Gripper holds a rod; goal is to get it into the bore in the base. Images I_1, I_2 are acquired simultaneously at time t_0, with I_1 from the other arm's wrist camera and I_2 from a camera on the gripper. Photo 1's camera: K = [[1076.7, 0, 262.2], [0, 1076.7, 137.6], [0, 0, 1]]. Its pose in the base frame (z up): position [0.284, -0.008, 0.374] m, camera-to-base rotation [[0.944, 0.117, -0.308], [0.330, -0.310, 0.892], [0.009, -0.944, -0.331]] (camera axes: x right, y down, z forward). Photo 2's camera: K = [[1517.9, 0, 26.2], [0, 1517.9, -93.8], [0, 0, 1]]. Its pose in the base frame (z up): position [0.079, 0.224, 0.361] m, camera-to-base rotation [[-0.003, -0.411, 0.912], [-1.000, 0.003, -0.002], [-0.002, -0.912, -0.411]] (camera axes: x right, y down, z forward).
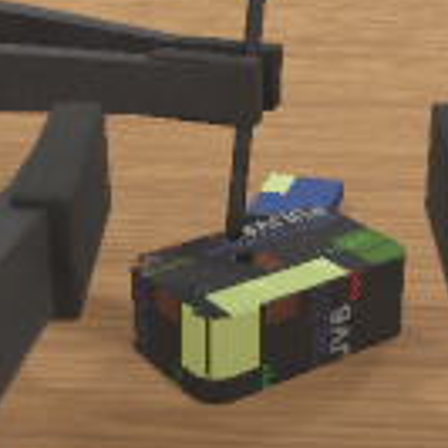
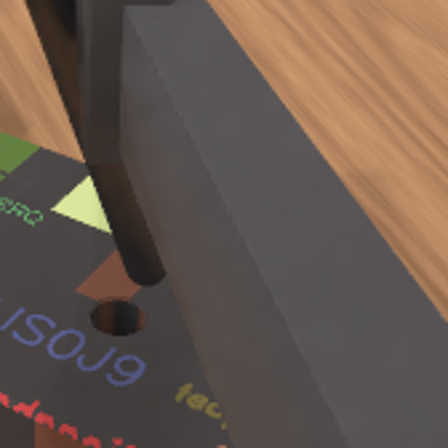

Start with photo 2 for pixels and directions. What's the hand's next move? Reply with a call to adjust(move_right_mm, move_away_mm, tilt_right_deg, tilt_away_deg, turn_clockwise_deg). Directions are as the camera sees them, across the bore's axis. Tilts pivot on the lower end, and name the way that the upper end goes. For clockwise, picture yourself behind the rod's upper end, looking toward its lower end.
adjust(-3.3, 1.3, 18, 3, 0)
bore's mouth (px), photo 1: [243, 257]
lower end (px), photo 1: [233, 240]
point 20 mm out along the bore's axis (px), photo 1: [244, 180]
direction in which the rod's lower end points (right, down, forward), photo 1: [-0.10, 0.99, 0.03]
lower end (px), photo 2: [152, 280]
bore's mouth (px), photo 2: [118, 315]
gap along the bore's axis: 5.6 mm
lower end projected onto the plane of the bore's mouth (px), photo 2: [150, 325]
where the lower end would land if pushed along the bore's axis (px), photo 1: [233, 261]
